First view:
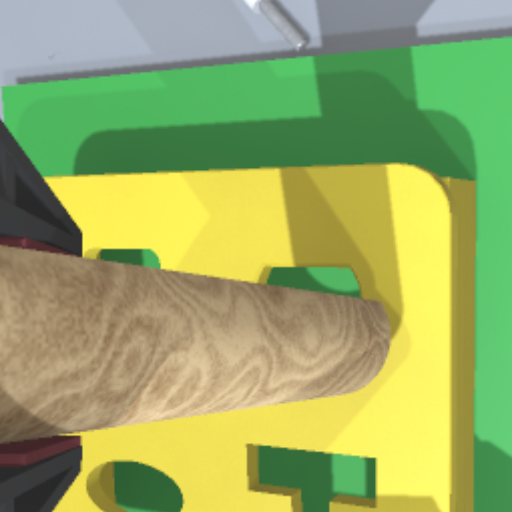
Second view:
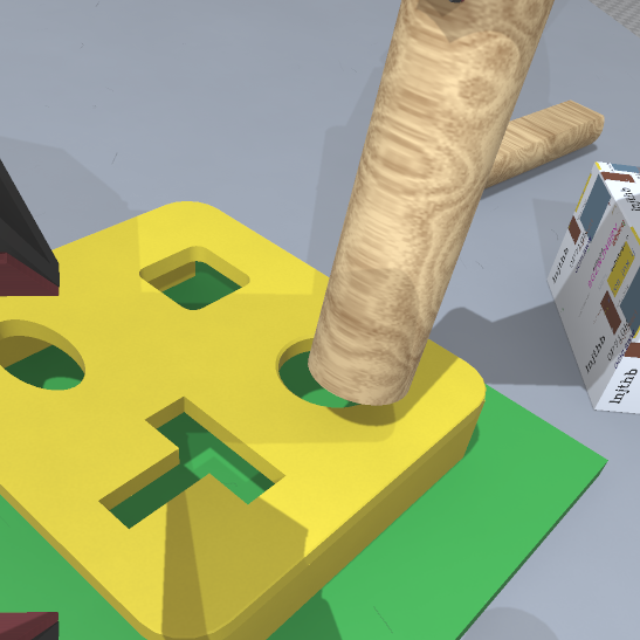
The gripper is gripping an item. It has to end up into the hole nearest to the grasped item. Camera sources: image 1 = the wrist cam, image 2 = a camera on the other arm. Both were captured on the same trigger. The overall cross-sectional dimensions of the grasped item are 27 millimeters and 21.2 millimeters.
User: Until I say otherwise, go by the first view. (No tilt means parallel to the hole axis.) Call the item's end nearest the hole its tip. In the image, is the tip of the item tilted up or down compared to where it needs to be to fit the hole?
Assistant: down

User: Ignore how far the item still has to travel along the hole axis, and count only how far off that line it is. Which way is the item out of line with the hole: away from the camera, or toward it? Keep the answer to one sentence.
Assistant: It is out of line toward the camera.

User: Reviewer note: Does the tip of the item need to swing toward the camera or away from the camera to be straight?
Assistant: The tip needs to swing 2.6° toward the camera.

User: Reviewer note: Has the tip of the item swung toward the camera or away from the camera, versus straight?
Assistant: The tip has swung 2.6° away from the camera.

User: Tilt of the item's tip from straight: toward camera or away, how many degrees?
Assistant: Away, 2.6°

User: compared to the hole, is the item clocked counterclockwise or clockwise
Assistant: counterclockwise

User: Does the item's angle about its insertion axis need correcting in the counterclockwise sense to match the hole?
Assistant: No.

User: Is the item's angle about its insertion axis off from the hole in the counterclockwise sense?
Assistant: Yes.

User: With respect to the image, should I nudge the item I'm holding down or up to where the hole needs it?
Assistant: up

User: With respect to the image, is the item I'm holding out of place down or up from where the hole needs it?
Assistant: down
